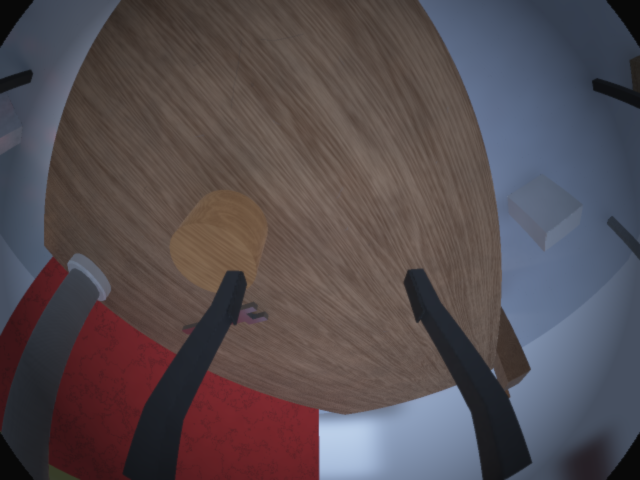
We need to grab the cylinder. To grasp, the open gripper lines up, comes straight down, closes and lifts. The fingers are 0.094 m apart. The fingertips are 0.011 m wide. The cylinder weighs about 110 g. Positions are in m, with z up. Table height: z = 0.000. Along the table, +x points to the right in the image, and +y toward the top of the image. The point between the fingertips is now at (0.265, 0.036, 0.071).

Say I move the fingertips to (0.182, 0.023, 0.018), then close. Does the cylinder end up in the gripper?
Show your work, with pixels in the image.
Open fingertips: (176, 239) and (278, 239)
Their height above the table: 0.018 m
Way in: clear.
The fingers overlap it by 0.030 m from their tips.
Width at the pads: 0.068 m
Once gripped, the pads press on it head-on.
Weight: about 110 g
Center of mass: (221, 242), 0.002 m horizontally from the middle of where it's gripped
The pads can hold that.
Answer: Yes

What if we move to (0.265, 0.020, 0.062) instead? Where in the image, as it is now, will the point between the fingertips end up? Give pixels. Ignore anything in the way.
(325, 283)

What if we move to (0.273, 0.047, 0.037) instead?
(337, 226)

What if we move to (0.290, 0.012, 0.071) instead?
(363, 302)

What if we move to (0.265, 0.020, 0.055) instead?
(325, 276)

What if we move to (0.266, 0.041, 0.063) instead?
(326, 261)

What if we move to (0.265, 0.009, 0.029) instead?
(324, 262)

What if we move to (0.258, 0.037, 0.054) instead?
(313, 256)

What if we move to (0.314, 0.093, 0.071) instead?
(434, 187)
